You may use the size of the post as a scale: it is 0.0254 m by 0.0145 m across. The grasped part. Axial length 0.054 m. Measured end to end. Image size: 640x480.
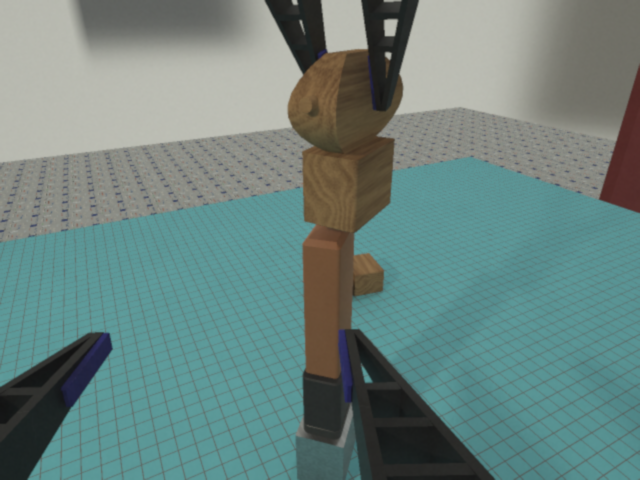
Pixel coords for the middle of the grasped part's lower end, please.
(348, 211)
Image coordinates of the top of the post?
(329, 227)
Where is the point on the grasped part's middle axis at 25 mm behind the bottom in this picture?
(350, 144)
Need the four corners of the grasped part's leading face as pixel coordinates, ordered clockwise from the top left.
(302, 221), (344, 193), (391, 202), (354, 234)
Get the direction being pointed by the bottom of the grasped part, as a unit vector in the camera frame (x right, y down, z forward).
[0.01, 0.89, 0.45]
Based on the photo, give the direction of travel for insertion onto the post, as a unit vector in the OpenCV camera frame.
[0.01, 0.89, 0.45]
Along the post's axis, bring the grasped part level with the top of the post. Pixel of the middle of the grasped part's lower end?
(348, 229)
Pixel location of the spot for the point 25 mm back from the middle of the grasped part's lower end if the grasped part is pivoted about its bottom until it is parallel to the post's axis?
(350, 144)
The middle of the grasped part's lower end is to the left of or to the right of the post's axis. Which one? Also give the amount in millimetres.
7.0 mm right
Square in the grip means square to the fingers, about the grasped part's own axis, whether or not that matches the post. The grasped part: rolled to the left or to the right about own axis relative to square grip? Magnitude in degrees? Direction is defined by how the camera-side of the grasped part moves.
2° right
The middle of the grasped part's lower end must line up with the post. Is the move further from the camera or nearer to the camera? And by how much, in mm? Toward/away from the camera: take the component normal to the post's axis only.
1.2 mm further
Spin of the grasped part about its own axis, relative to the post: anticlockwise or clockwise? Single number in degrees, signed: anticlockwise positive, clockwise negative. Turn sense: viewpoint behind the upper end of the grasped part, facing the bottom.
-14
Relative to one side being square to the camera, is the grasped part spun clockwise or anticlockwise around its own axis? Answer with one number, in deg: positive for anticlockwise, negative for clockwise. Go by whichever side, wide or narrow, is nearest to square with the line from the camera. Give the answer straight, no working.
-27
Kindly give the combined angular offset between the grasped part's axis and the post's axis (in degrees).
0
